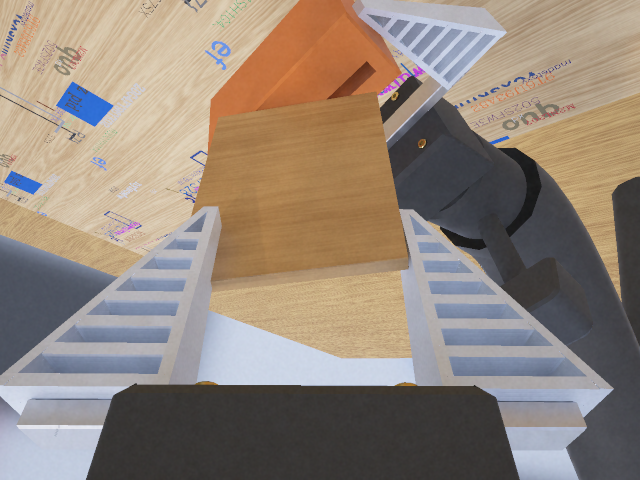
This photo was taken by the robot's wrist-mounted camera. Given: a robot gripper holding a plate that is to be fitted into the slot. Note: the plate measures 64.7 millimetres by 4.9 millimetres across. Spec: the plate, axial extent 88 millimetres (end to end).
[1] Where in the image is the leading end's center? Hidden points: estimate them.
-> [297, 109]
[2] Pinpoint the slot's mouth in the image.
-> [312, 121]
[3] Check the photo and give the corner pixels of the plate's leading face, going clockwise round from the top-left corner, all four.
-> [218, 116], [376, 91], [377, 102], [222, 127]
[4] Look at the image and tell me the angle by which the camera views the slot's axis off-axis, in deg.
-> 32
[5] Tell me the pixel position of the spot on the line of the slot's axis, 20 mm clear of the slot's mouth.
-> [318, 148]
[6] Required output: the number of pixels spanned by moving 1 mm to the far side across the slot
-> 2.0
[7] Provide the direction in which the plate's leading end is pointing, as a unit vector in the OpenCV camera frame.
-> [-0.01, -0.72, 0.70]
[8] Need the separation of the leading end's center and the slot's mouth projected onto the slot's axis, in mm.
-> 4
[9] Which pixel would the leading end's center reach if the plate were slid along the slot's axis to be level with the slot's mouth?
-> [296, 104]
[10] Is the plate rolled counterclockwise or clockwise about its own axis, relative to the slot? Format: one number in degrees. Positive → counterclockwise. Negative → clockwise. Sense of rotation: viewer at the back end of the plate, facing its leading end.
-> -34
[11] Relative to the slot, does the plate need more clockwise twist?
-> No.
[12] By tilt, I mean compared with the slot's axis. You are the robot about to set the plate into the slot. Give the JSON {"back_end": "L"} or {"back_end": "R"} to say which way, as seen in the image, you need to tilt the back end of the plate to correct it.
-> {"back_end": "R"}
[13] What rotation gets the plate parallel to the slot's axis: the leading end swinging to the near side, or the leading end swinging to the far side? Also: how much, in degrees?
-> 2° to the near side
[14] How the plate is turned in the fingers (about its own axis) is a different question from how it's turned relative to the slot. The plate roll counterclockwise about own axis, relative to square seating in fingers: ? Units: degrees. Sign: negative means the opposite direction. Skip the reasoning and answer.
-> 11
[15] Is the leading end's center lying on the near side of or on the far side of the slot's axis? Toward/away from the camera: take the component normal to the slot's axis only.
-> Near side
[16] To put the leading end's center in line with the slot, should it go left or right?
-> Right
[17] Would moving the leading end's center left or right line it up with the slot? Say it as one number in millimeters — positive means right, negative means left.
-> 5
